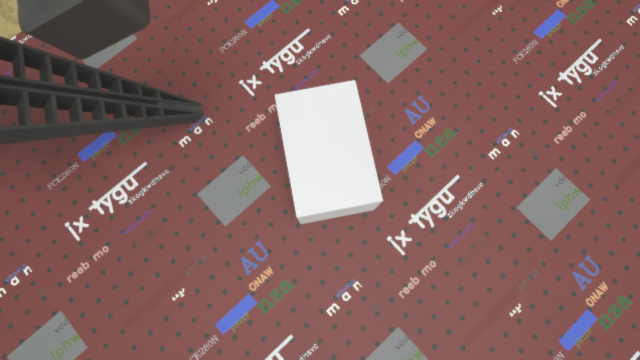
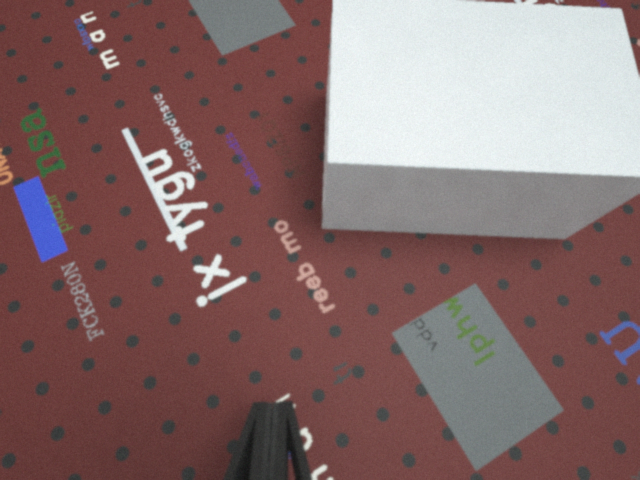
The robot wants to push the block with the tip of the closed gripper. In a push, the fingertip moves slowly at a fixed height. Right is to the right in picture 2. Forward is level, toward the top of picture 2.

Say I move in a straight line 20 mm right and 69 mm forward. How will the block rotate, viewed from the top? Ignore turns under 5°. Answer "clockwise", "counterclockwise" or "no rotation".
clockwise
